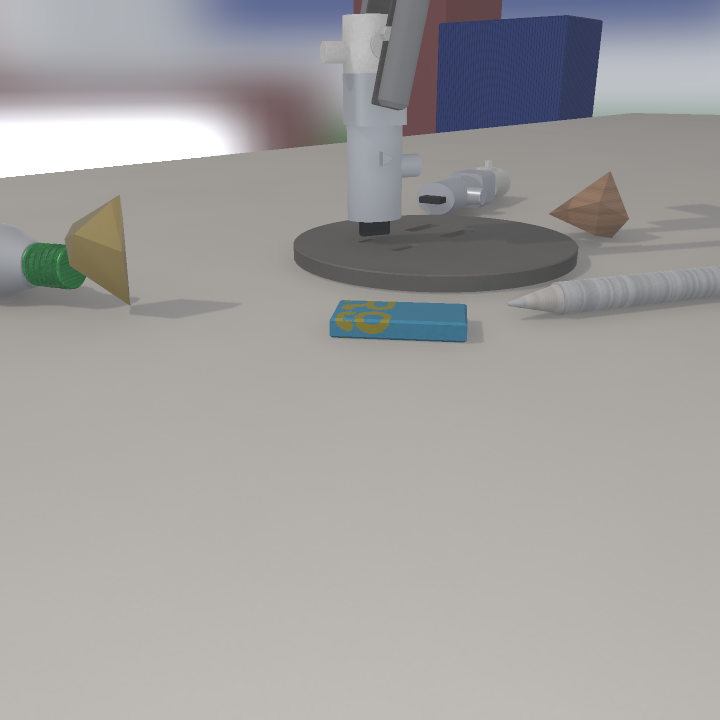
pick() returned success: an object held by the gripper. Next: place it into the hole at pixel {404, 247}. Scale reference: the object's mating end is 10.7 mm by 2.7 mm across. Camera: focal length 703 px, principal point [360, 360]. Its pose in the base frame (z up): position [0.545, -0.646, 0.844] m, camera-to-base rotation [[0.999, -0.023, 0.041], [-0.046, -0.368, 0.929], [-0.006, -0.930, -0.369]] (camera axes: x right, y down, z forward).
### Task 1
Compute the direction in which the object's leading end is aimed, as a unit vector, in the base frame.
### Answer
[0.00, 0.00, -1.00]

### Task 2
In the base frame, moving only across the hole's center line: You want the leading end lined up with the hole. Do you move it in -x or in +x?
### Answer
+x

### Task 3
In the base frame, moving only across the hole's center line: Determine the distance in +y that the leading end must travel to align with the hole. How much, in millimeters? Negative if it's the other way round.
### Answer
-11

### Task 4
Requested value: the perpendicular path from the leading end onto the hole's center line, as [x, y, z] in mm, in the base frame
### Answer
[9.0, -10.6, 0.0]

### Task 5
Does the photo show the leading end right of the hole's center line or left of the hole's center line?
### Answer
left

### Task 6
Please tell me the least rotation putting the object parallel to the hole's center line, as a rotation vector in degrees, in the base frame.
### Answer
[0, 0, 0]

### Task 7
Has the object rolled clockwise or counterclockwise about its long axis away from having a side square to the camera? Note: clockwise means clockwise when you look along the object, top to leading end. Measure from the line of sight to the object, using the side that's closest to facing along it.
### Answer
counterclockwise

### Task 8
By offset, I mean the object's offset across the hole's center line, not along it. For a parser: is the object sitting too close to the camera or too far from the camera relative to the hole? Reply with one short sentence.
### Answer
It is too far from the camera.

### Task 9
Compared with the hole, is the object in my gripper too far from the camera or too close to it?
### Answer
It's too far from the camera.

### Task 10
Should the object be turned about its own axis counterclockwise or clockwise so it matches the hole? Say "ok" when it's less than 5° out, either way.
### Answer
counterclockwise

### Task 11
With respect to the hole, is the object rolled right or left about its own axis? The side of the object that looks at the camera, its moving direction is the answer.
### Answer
left

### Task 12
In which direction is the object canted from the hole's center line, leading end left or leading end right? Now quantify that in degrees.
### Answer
0°

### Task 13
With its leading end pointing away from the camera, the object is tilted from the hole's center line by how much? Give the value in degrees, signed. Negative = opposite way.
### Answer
0

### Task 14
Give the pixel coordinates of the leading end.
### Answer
[374, 234]

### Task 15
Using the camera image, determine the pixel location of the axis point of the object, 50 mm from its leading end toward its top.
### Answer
[374, 75]

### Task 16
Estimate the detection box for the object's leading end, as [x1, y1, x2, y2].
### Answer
[359, 232, 389, 236]

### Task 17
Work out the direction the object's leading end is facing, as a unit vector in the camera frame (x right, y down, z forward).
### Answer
[0.01, 0.93, 0.37]

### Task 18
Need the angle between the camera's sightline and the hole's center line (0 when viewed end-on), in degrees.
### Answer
77°

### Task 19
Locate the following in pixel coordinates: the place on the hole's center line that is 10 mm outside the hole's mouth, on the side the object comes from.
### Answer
[404, 216]

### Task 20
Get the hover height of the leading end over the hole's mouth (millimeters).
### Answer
2 mm

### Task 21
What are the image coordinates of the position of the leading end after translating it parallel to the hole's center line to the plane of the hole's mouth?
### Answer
[374, 240]
